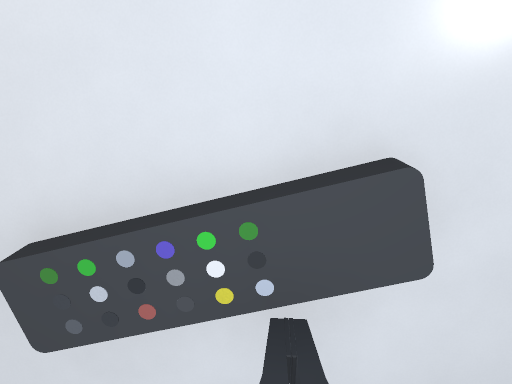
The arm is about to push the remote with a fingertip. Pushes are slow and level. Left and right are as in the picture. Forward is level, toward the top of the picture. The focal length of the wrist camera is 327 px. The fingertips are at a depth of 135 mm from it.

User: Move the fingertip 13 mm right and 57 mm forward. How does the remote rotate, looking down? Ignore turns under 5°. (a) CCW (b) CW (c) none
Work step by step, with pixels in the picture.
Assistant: The push goes from (287, 332) to (329, 203).
In the picture, it goes mostly up.
The center of mass is at (209, 259). Projected to the push's height, it's at (207, 265).
The push's line passes right of the center of mass.
Pushing up, right of the center of mass, turns it counterclockwise.
Answer: a
